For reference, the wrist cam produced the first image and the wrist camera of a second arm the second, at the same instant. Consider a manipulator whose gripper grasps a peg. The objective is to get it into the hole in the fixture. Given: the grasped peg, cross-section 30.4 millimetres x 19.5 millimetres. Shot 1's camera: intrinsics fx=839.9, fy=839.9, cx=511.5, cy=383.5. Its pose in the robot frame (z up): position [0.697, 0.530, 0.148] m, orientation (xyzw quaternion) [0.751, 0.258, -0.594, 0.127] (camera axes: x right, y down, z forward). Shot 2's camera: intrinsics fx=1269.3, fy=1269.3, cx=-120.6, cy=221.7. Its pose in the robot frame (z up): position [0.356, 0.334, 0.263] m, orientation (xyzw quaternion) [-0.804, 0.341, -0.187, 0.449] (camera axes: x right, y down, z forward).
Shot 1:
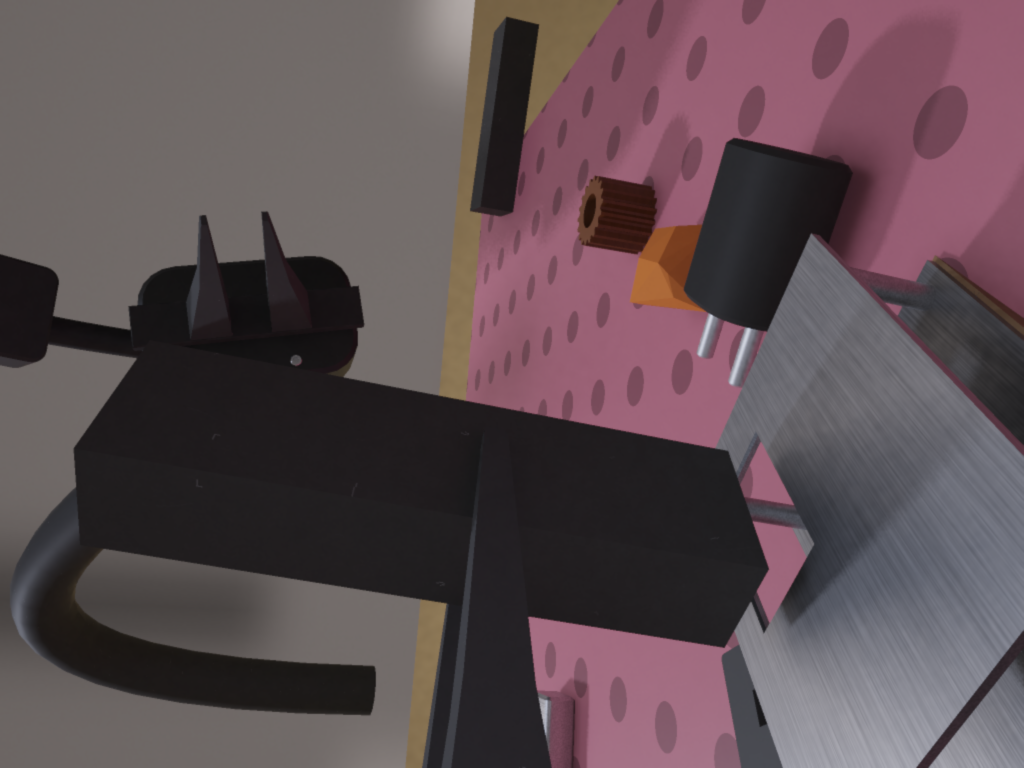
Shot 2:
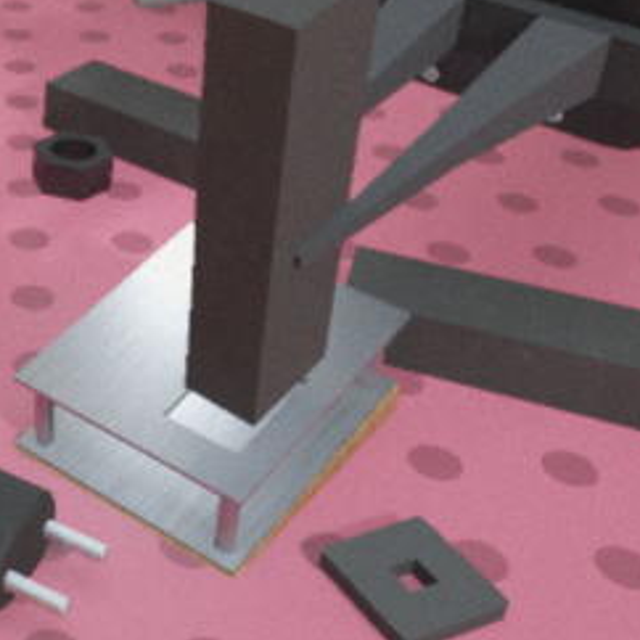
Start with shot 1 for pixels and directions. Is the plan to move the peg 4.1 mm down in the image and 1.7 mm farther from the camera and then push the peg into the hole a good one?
No. That move goes the wrong way. Tilt the peg's tail end 2° closer to the camera, pivoting on its tip. Roll it 3° counterclockwise, as seen from its tail end. Shift the peg 4.1 mm up in the image and 1.7 mm farther from the camera. Then push it straight in.
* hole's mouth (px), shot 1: (759, 527)
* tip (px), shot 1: (726, 544)
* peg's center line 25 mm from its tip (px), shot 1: (593, 521)
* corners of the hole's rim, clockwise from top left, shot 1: (755, 434), (811, 544), (764, 629), (718, 513)
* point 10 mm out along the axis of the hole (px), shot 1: (708, 518)
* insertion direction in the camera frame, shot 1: [0.97, 0.18, 0.16]
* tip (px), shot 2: (254, 372)
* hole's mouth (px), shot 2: (236, 397)
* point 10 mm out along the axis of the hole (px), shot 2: (239, 367)
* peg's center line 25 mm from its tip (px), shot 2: (262, 296)
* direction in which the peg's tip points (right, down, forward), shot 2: [0.11, 0.78, 0.62]
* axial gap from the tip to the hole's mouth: 6.8 mm
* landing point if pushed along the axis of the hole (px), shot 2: (252, 392)
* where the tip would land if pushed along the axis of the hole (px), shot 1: (761, 550)
